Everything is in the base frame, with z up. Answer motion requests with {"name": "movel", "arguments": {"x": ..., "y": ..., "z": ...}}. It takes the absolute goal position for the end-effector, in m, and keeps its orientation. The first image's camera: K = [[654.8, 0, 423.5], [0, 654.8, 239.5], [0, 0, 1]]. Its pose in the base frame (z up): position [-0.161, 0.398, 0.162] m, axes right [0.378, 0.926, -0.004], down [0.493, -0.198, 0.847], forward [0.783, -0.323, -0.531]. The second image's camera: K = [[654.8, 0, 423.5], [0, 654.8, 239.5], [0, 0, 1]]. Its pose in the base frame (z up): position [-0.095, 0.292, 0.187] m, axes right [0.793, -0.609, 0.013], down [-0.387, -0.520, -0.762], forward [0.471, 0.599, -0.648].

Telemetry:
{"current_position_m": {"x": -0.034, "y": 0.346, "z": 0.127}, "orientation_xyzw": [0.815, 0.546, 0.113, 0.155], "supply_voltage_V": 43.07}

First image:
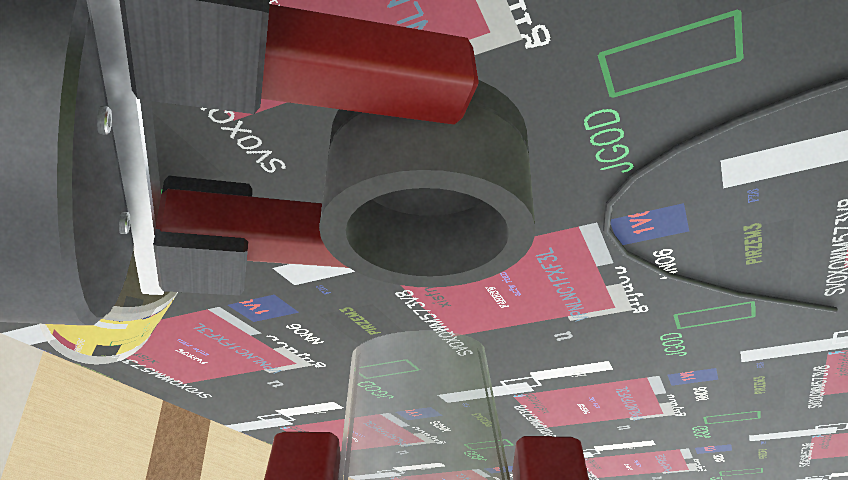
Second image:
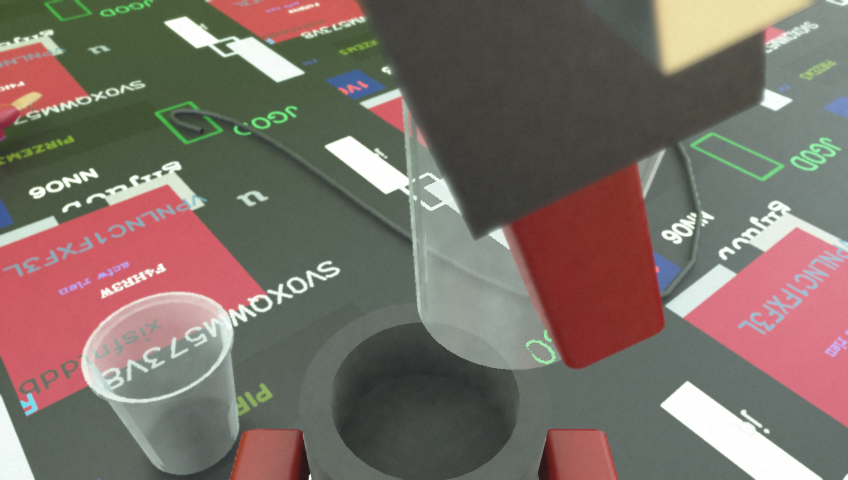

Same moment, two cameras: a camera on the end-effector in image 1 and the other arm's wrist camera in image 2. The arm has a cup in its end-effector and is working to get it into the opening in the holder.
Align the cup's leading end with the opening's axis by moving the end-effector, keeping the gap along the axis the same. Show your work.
Now at {"x": -0.034, "y": 0.346, "z": 0.127}
Move by {"x": -0.011, "y": 0.006, "z": 0.000}
x: -0.034 - 0.011 = -0.045
y: 0.346 + 0.006 = 0.352
z: 0.127 + 0.000 = 0.127
Final answer: {"name": "movel", "arguments": {"x": -0.045, "y": 0.352, "z": 0.127}}

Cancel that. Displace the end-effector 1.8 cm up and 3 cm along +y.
{"name": "movel", "arguments": {"x": -0.034, "y": 0.376, "z": 0.145}}
